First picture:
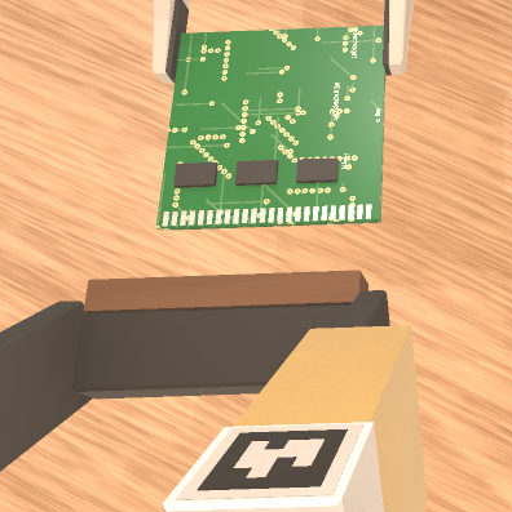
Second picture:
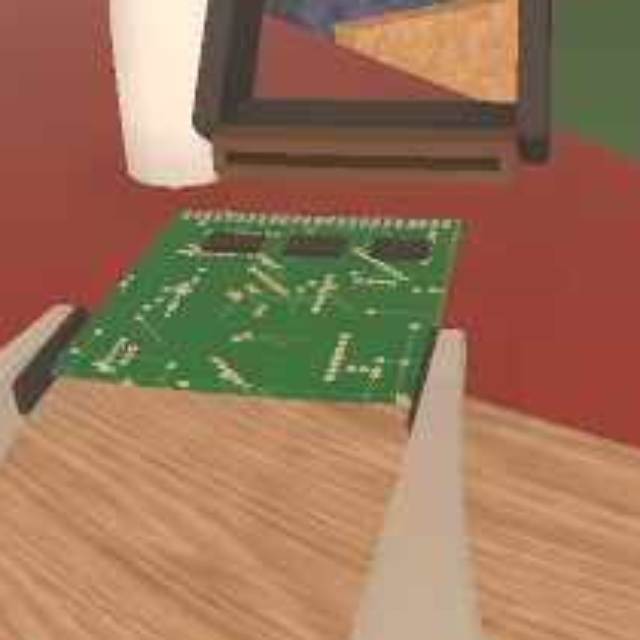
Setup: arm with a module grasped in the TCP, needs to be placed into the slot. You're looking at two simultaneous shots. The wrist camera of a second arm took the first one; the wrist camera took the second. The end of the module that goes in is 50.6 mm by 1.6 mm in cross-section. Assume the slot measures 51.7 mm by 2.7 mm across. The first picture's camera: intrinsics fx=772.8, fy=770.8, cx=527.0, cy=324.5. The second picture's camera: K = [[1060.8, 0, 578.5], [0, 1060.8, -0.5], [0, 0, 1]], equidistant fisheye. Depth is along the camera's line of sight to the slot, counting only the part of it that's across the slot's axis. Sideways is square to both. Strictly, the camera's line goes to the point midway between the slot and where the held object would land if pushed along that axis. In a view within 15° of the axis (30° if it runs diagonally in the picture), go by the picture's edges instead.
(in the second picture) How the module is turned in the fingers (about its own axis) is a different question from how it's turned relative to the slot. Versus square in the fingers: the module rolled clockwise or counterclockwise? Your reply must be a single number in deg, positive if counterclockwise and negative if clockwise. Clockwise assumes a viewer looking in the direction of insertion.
0

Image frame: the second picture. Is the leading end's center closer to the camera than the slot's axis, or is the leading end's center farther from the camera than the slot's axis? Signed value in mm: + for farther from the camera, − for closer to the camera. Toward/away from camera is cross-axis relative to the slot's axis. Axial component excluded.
6.7

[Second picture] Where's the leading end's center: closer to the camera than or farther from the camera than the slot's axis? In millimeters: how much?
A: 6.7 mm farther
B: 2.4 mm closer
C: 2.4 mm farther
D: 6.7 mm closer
A

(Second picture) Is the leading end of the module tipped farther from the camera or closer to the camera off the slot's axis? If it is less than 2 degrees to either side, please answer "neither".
neither

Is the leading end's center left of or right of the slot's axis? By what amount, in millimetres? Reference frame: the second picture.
2.2 mm left
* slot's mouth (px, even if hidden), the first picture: x=231, y=281
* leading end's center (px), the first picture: x=268, y=225
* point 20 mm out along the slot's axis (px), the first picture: x=239, y=197
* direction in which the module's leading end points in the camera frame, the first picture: [0.03, 0.95, -0.31]
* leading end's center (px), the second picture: x=314, y=219
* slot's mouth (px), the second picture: x=359, y=161
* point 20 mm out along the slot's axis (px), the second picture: x=336, y=206
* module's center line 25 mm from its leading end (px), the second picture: x=277, y=288
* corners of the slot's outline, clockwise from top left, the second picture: x=225, y=151, x=499, y=156, x=499, y=170, x=226, y=164
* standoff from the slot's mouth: 15.3 mm
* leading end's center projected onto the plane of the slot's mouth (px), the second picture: x=333, y=184
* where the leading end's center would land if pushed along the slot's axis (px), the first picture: x=263, y=288

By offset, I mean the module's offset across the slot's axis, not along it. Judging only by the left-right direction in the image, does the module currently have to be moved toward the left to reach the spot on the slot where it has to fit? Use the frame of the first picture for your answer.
Yes

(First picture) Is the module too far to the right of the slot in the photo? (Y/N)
Y
